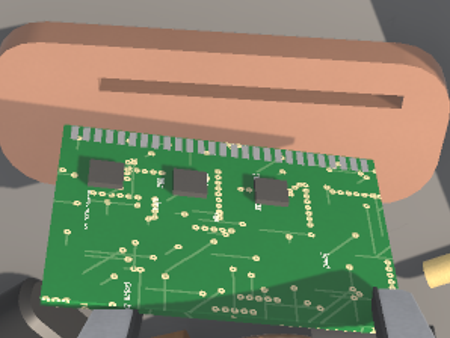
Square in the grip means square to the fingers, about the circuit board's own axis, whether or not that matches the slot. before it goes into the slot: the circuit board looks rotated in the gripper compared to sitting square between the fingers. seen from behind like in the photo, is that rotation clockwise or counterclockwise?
clockwise
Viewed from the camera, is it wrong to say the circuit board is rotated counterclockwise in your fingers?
Yes
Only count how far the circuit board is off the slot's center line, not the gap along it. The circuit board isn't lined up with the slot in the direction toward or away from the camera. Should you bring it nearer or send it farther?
Nearer
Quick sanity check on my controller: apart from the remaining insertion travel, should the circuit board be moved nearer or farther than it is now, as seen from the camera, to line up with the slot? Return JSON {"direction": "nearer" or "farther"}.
{"direction": "nearer"}
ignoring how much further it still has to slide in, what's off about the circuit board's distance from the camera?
it's too far
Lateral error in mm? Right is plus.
-5 mm
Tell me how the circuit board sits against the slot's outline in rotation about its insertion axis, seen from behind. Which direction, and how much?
Clockwise, 7 degrees
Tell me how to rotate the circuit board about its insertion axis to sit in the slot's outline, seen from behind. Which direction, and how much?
Counterclockwise, 7 degrees
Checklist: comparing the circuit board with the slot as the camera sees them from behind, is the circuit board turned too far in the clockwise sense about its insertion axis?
Yes
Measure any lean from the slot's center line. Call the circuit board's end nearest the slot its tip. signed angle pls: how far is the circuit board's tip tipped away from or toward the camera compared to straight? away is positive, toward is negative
-2°
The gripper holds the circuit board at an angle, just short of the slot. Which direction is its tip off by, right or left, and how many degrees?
Left, 4 degrees
